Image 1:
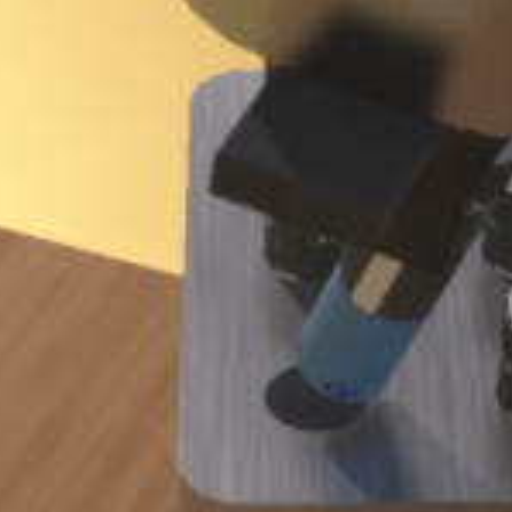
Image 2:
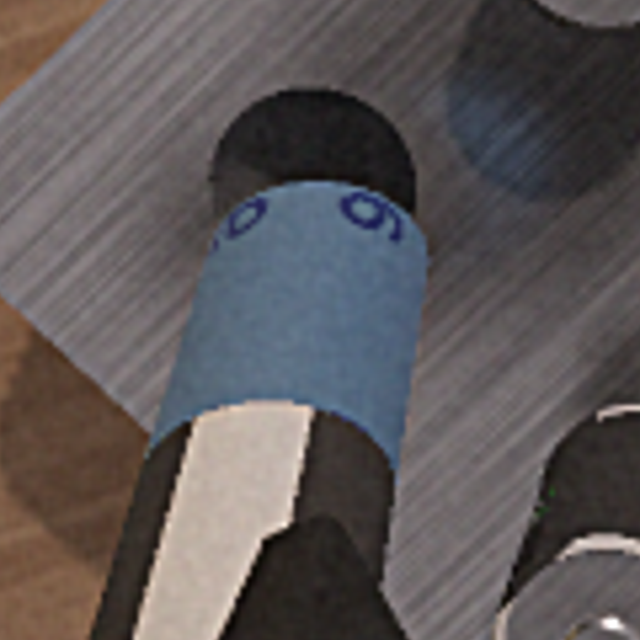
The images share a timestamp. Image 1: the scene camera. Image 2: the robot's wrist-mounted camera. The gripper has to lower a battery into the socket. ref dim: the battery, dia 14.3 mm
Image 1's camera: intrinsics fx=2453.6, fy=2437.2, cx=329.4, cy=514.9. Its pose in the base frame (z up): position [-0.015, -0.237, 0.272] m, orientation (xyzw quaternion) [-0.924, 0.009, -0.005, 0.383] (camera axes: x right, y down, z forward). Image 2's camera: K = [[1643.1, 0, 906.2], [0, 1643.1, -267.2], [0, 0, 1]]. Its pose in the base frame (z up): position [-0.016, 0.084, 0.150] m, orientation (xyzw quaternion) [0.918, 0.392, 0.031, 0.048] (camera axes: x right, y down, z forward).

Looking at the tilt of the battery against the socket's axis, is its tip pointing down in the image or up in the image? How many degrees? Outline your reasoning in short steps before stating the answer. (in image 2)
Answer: Tip at x=320, y=258
20 mm back along its center line: x=263, y=513
If it were straight, that would be at x=200, y=412
The difference has a component of 115.6 px down in the image
At about 16.67 px/mm, that's 115.6 / 16.67 = 6.9 mm
Its tail end leans asin(6.9 / 20) = 20° that way, so its tip points up in the image
Final answer: 20° up
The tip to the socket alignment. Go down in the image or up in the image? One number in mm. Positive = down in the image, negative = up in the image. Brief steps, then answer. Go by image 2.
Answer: Tip at x=320, y=258, socket at x=313, y=187
Gap along the axis ≈ 6.3 mm
Pushed straight in, it lands at x=349, y=221
Its miss has a component of 34.6 px down in the image
Scale that way ≈ 13.4 px/mm
Offset = 34.6 / 13.4 = 2.6 mm
Final answer: -2.6
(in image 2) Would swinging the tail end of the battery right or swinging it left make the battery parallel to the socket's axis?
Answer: Left
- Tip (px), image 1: x=340, y=363
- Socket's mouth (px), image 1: x=315, y=396
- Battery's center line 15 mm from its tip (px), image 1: x=379, y=297
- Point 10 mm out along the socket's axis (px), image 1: x=315, y=344
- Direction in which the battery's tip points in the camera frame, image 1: [-0.35, 0.56, 0.75]
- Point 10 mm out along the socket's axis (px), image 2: x=261, y=245
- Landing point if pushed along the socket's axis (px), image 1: x=340, y=396
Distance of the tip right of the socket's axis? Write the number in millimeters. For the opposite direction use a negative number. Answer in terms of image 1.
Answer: 3.6
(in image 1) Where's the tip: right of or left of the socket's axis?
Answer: Right
